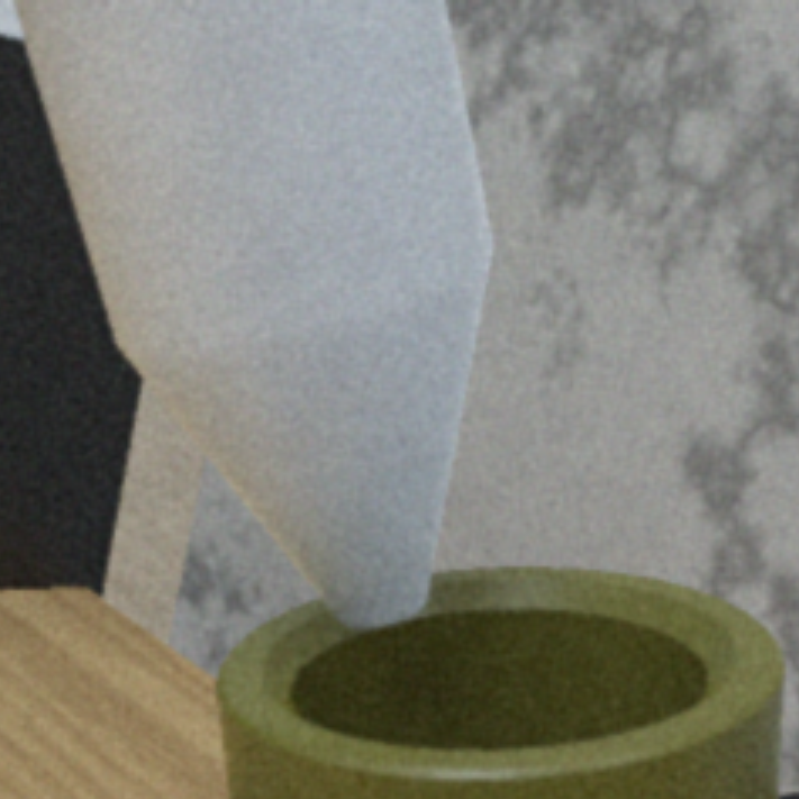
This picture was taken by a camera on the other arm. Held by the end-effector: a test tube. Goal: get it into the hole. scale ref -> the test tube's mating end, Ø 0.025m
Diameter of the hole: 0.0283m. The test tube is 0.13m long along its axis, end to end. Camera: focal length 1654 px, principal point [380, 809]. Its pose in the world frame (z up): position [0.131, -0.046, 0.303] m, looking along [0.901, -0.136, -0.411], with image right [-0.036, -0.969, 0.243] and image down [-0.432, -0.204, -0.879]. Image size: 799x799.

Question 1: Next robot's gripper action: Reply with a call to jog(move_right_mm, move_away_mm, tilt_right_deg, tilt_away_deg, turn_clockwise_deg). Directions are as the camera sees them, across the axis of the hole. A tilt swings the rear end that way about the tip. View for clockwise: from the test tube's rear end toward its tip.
jog(7.7, -6.2, 10, 2, 0)
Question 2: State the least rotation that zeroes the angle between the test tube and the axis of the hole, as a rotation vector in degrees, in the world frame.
[10, 1, 0]
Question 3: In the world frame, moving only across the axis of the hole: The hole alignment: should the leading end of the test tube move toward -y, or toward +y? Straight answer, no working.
-y
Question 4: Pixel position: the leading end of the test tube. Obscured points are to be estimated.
[383, 609]
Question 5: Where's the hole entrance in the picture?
[496, 653]
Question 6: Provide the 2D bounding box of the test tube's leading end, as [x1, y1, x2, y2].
[340, 591, 426, 627]
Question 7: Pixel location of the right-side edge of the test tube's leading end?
[426, 599]
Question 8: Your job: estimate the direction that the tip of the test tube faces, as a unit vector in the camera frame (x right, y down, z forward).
[0.23, 0.86, 0.45]
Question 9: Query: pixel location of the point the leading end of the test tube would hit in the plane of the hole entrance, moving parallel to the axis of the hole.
[384, 627]
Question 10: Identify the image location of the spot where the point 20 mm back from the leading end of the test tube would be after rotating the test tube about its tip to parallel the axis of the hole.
[364, 318]
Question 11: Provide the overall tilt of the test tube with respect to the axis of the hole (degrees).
9.9
